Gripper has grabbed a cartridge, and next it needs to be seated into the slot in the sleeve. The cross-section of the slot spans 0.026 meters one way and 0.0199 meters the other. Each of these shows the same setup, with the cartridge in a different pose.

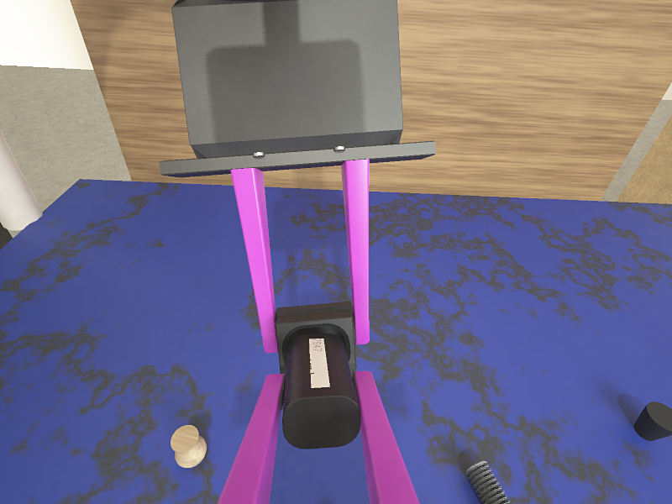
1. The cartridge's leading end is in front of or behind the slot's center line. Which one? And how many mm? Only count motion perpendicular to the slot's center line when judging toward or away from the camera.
behind, 1 mm
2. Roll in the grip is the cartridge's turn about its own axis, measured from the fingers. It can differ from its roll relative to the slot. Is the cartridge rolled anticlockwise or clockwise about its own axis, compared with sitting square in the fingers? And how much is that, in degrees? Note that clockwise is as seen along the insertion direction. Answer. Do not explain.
0°
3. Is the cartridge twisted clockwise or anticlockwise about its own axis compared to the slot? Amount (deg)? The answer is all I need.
clockwise, 3°

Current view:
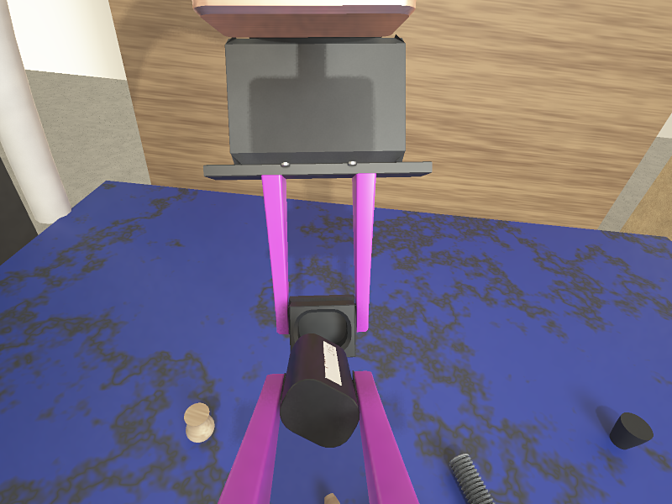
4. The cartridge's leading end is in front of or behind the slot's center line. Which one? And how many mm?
behind, 4 mm
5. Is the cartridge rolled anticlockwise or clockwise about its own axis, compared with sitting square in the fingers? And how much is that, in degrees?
clockwise, 31°
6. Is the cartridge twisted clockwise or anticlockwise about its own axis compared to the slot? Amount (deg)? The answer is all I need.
clockwise, 31°

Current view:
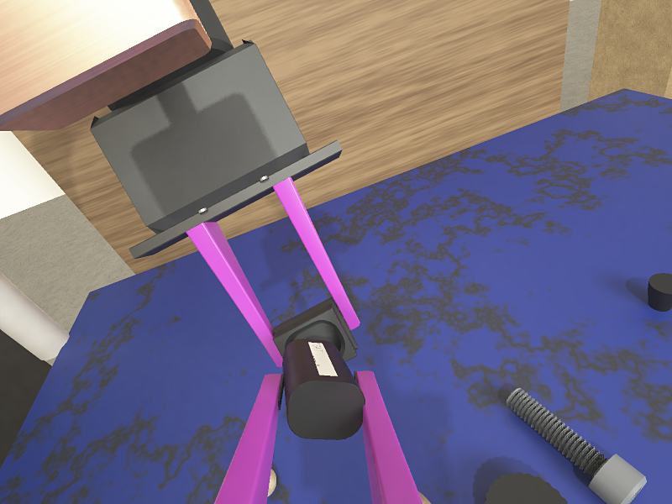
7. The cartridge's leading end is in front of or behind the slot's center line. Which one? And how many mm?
in front, 2 mm
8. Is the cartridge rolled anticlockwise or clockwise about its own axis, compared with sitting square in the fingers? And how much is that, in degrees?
clockwise, 9°
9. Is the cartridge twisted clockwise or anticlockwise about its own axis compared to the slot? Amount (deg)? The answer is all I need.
clockwise, 35°

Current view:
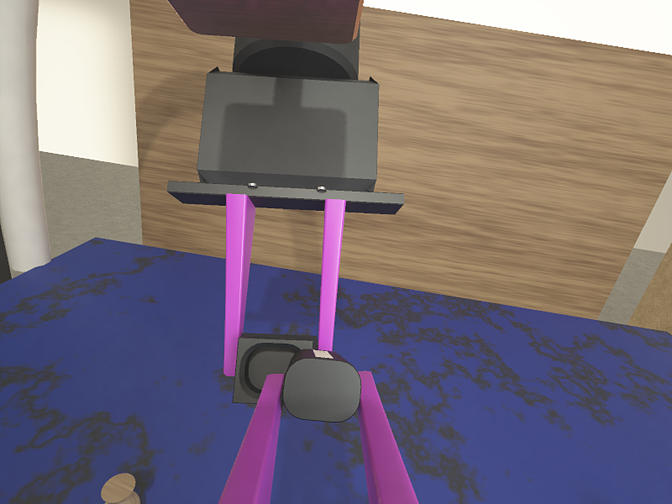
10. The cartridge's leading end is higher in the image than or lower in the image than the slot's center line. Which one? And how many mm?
0 mm
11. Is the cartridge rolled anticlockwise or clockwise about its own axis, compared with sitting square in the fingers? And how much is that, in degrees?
clockwise, 7°
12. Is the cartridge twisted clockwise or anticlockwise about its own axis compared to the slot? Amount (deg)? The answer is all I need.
clockwise, 4°

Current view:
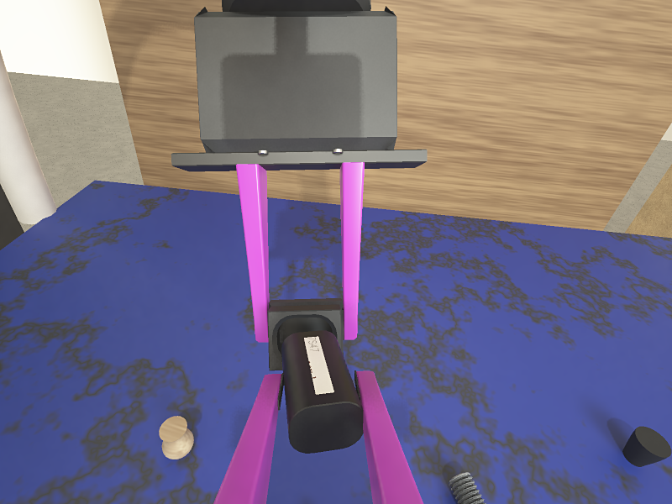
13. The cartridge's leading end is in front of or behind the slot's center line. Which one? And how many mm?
behind, 1 mm
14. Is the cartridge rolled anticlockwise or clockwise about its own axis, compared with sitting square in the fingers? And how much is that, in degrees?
clockwise, 1°
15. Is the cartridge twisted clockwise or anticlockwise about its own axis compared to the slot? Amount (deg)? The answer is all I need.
0°

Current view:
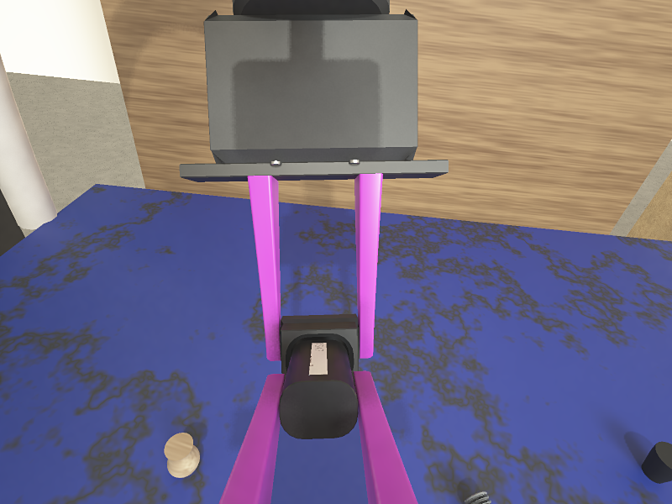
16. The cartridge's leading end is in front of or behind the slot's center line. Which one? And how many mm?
0 mm
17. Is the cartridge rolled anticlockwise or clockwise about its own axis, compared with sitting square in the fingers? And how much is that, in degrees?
0°
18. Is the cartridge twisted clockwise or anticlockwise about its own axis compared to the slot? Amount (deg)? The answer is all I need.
0°
